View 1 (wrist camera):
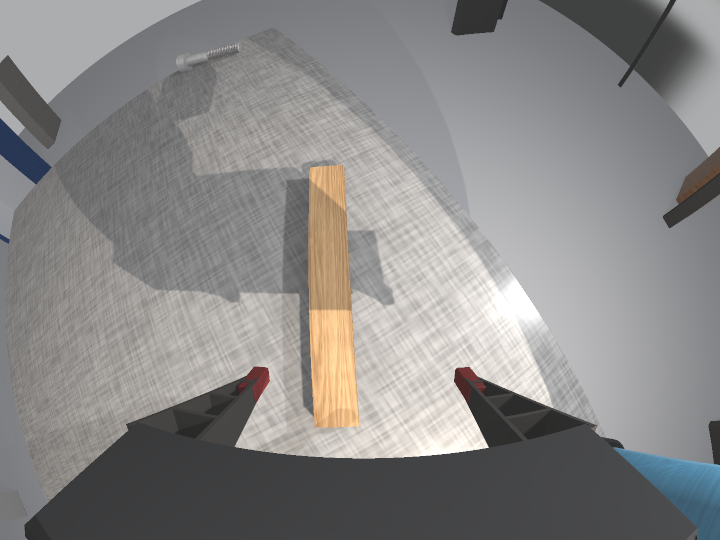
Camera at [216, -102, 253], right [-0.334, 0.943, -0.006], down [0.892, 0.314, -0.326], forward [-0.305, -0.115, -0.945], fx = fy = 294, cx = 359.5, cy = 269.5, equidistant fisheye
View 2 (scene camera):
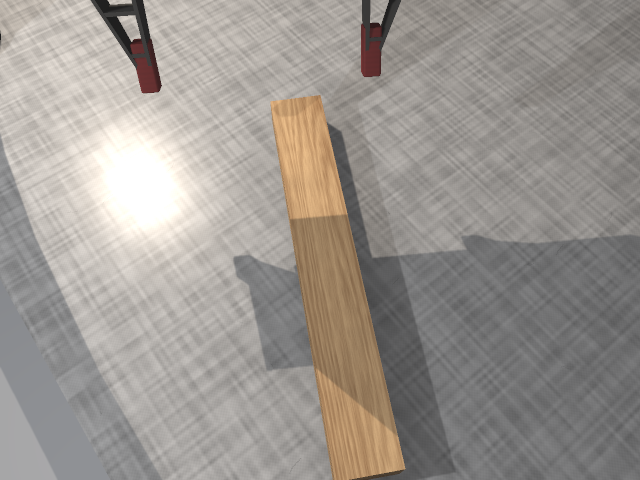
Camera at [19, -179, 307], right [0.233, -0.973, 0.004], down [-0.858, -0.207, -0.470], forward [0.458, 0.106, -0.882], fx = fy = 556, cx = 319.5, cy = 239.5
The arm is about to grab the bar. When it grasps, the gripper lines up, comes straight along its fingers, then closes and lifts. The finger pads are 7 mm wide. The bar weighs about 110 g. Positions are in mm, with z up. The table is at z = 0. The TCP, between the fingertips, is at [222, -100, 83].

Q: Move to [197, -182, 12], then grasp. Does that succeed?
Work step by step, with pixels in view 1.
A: Open fingertips: [224, 310] and [343, 314]
Their height above the table: 12 mm
Way in: a finger hits the bar at [352, 324].
Answer: No.

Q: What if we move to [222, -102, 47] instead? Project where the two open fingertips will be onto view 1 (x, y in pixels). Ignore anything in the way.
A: [282, 372] and [435, 373]

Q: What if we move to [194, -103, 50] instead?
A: [294, 335] and [447, 335]

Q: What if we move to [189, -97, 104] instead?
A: [284, 319] and [486, 318]

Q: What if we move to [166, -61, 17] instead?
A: [363, 326] and [489, 322]
